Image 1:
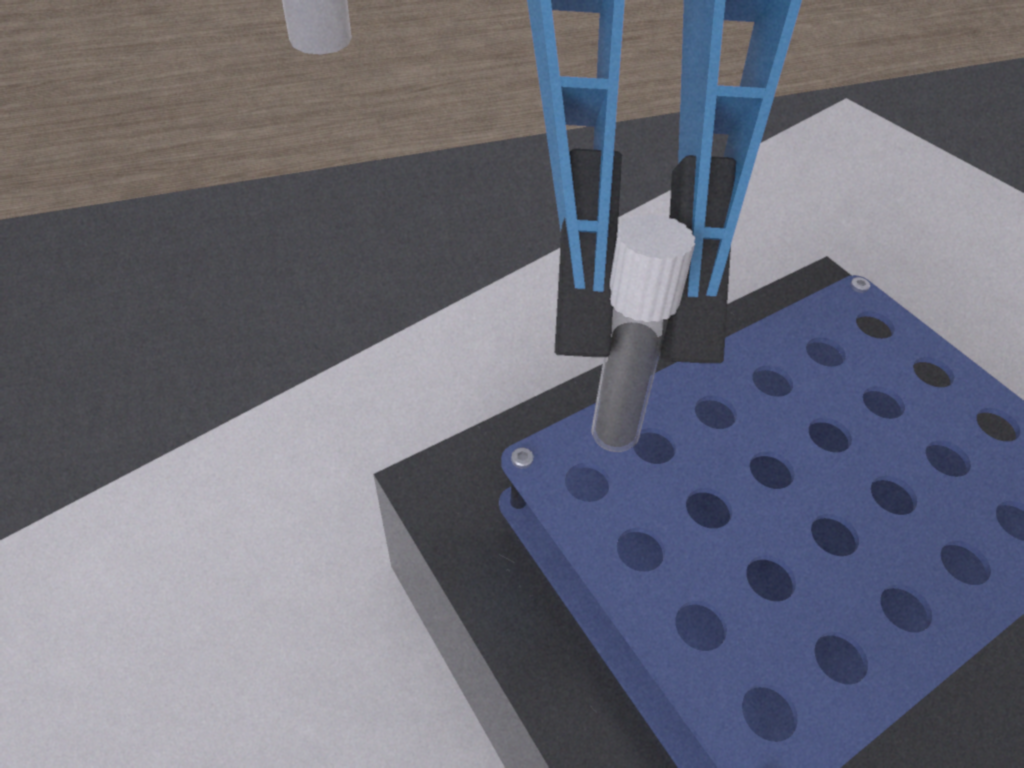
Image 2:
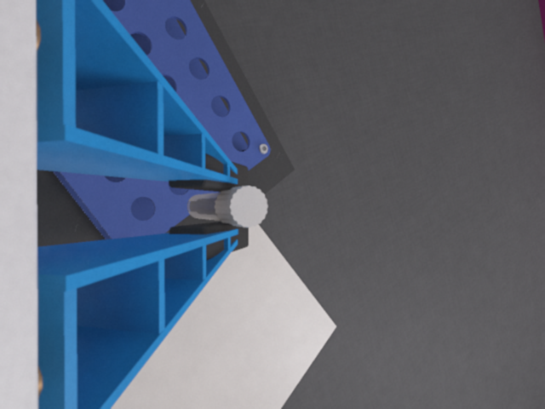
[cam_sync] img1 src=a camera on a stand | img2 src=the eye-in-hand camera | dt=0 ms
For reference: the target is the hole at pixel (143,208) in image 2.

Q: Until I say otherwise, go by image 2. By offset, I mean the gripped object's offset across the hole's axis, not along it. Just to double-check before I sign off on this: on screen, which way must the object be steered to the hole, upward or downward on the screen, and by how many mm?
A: Downward, 1 mm
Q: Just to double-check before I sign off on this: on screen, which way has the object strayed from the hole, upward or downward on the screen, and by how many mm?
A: Upward, 1 mm
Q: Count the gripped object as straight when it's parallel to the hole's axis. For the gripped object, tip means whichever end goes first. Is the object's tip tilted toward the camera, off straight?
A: No.
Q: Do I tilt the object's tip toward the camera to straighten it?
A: Yes.
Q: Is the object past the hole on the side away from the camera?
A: Yes
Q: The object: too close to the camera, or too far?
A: Too far
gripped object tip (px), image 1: [614, 435]
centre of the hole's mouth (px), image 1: [587, 481]
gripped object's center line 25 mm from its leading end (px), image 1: [632, 351]
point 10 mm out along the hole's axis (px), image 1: [592, 461]
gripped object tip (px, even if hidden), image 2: [198, 206]
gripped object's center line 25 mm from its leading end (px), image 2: [218, 206]
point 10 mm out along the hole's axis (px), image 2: [149, 208]
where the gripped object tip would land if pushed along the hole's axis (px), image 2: [167, 206]
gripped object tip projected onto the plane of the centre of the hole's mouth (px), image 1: [592, 523]
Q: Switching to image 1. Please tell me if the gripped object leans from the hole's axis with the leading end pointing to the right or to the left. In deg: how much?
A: 2° right
